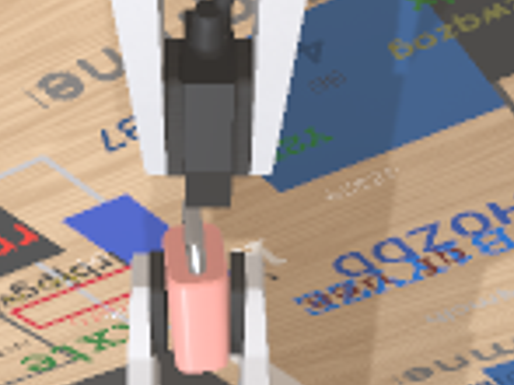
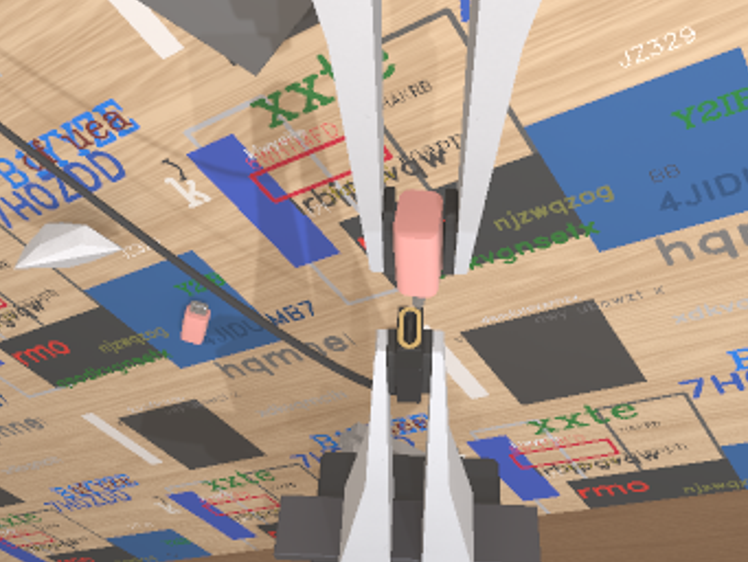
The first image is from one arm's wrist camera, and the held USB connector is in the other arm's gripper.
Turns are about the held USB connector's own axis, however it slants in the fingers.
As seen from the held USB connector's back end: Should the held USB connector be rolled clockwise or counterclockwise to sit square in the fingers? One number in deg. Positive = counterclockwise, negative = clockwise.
7
